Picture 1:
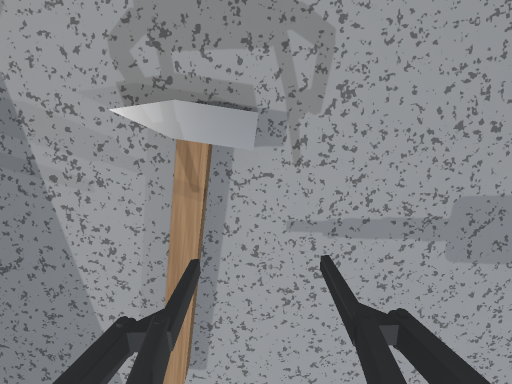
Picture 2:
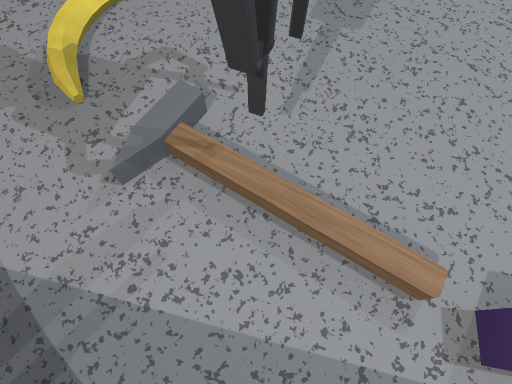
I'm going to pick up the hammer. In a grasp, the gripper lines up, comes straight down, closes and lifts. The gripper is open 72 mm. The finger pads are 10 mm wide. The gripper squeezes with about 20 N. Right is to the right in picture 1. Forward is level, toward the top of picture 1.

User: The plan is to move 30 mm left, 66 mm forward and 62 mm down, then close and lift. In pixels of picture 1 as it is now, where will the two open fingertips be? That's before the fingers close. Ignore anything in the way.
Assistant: (172, 144) and (267, 141)

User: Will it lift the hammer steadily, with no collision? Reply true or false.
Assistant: true
